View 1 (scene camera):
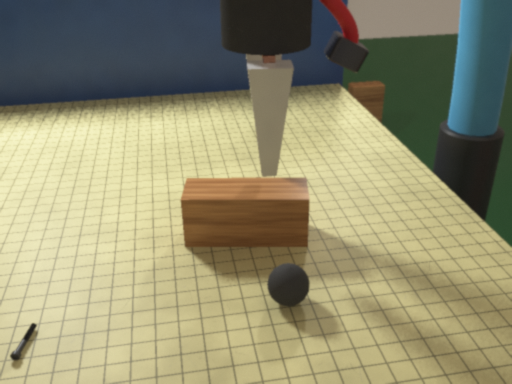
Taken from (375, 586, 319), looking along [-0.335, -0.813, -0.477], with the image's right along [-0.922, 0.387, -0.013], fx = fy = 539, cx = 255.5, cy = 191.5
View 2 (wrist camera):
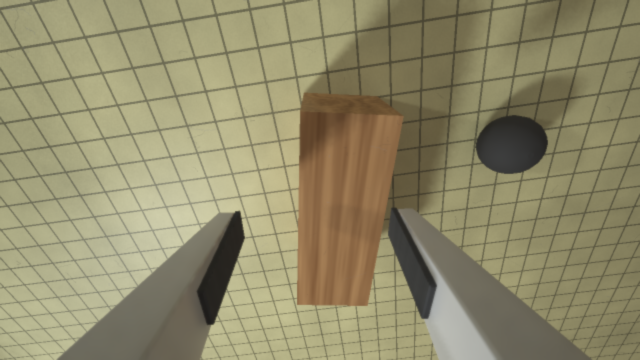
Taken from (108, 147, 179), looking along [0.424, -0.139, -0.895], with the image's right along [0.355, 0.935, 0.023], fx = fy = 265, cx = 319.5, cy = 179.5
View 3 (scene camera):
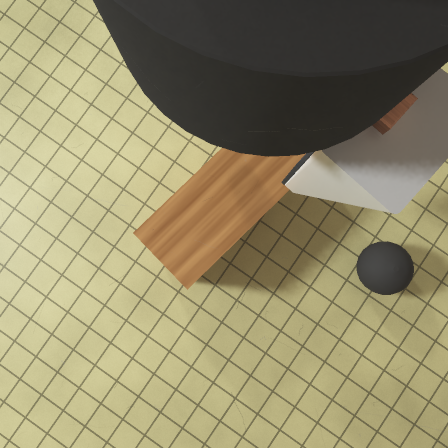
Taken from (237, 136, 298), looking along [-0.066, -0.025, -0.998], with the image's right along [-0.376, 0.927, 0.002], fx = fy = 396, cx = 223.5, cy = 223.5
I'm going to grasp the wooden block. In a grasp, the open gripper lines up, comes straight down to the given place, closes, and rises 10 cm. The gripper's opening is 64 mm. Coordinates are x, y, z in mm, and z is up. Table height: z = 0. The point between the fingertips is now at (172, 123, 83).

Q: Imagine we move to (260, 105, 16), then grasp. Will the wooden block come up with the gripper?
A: Yes.

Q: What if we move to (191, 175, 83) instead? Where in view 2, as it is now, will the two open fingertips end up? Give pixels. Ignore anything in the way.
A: (368, 221) and (512, 218)

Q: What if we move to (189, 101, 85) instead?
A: (217, 269) and (353, 266)
